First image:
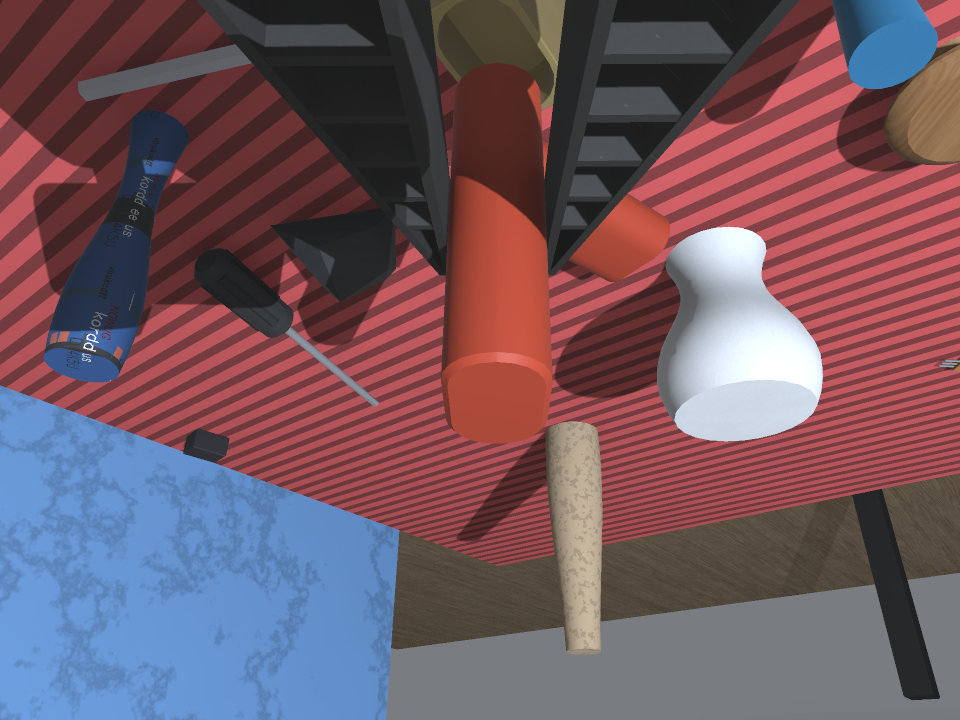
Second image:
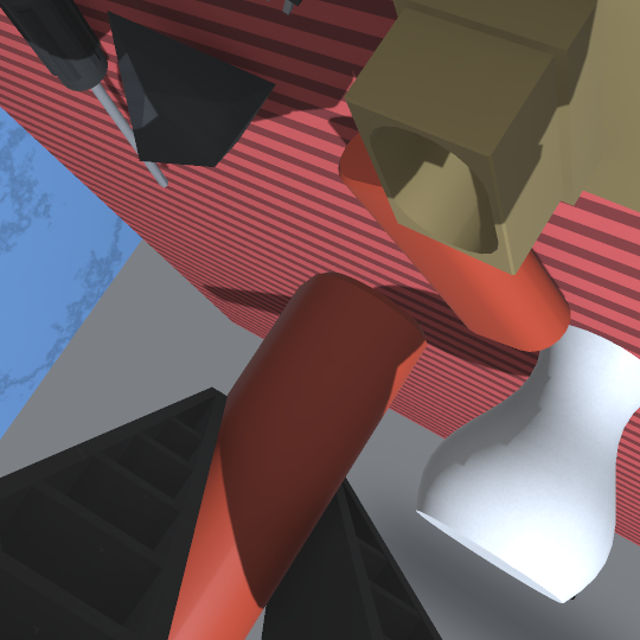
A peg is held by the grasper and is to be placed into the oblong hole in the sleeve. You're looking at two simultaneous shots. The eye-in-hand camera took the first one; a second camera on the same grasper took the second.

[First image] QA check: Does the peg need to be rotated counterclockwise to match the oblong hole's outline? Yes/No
Yes
